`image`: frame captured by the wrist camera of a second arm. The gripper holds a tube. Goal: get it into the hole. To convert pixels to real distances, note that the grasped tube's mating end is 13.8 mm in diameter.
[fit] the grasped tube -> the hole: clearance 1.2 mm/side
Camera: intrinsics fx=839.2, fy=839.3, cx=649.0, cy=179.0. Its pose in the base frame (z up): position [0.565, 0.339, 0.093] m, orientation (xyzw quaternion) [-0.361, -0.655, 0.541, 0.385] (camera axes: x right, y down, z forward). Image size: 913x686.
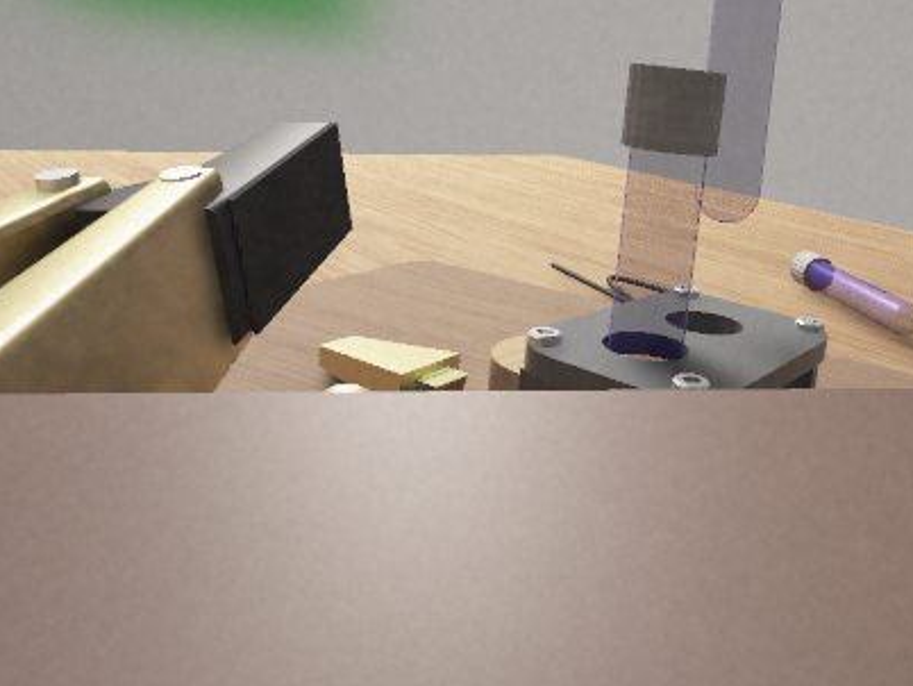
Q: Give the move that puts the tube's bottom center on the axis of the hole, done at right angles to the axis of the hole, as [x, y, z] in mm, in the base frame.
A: [6.0, 0.8, 0.0]
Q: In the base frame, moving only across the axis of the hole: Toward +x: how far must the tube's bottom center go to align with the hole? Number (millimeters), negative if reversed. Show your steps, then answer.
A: Move to the right ≈ -1.4 mm, along [-0.35, 0.94, 0.00]
Move away from the viewer ≈ -5.9 mm, along [-0.94, -0.35, 0.00]
x: -1.4 × -0.35 + -5.9 × -0.94 = 6.0 mm
So: 6.0
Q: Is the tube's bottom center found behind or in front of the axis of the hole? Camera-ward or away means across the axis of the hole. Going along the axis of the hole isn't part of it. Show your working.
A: Bottom at (723,222), hole at (704,322)
Gap along the axis ≈ 20.4 mm
Pushed straight in, it lands at (711,315)
Its miss has a component of 7.7 px away from the viewer
Scale that way ≈ 1.31 px/mm
Offset = 7.7 / 1.31 = 5.9 mm
So: Behind
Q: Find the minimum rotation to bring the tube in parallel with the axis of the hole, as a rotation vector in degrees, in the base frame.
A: [-1, 1, 0]
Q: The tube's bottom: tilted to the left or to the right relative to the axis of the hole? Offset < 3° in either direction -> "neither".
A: neither
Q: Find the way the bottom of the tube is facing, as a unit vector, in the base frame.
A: [0.01, 0.03, -1.00]
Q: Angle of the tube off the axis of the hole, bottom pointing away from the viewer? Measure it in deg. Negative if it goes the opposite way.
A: -1
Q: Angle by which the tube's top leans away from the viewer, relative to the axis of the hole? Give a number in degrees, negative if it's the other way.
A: 1
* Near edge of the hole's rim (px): (702,333)
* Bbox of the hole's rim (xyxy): [665, 310, 743, 335]
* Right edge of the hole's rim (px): (743,328)
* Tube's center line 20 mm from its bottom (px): (734,127)
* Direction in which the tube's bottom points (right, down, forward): [-0.10, 0.99, 0.09]
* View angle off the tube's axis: 82°
